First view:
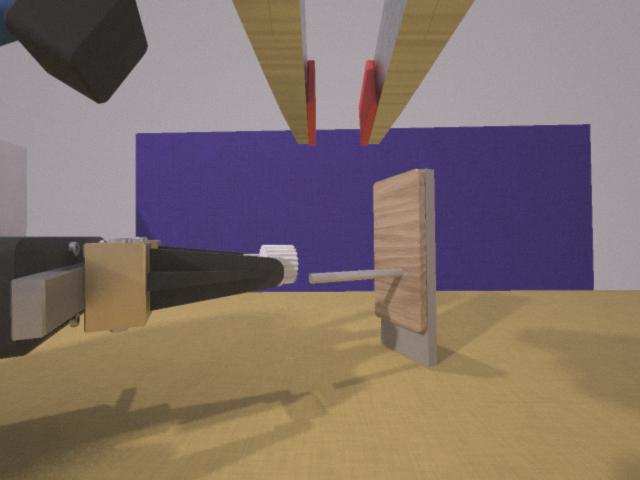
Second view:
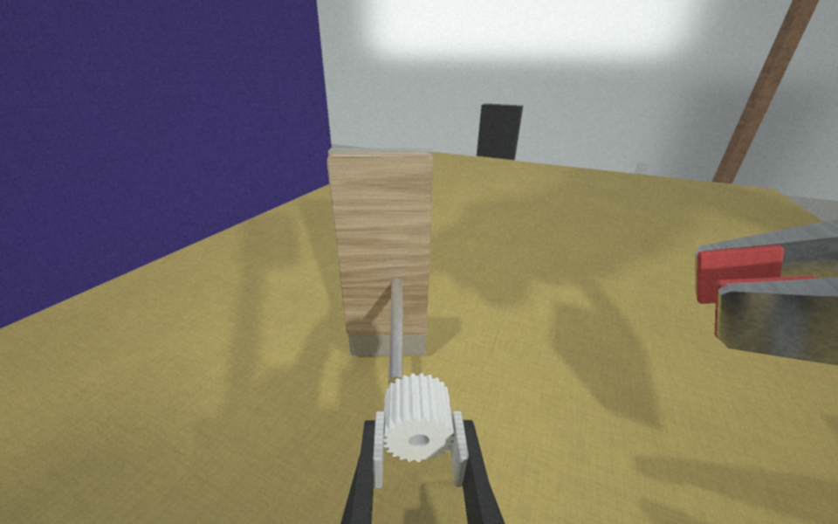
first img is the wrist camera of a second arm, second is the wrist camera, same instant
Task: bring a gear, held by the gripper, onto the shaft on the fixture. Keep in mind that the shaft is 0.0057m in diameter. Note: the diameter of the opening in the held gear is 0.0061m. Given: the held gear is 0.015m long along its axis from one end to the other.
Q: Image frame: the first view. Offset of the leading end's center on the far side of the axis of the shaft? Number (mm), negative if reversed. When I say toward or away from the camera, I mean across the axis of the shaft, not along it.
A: -8
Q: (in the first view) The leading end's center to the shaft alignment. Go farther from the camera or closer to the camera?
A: farther
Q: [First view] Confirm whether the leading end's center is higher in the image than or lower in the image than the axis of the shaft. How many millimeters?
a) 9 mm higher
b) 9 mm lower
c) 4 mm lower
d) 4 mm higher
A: a
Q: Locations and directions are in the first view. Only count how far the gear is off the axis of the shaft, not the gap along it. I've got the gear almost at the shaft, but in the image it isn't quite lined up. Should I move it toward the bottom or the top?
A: bottom
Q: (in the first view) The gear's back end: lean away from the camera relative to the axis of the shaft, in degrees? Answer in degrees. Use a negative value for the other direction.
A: 0
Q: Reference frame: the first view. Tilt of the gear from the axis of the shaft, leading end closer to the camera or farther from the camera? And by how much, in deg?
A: 0 deg
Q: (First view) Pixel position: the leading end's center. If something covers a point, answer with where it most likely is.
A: [291, 263]
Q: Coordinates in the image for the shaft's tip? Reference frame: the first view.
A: [310, 278]
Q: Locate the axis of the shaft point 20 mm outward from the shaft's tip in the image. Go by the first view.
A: [277, 280]
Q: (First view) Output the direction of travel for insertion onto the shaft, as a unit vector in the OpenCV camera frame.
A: [0.91, 0.00, 0.42]
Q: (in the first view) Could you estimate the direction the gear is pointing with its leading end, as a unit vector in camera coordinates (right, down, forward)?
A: [0.91, 0.00, 0.42]
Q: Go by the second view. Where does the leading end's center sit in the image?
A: [416, 395]
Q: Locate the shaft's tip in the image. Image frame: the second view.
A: [395, 381]
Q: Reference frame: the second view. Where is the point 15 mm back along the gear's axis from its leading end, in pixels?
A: [419, 440]
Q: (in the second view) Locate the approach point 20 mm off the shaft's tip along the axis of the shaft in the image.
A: [395, 431]
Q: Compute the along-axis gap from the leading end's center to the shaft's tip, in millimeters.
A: 14 mm
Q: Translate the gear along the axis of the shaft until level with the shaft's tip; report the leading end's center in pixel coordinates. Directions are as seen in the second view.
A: [415, 362]
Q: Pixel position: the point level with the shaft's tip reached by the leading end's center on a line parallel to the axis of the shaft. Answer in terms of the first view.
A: [315, 262]
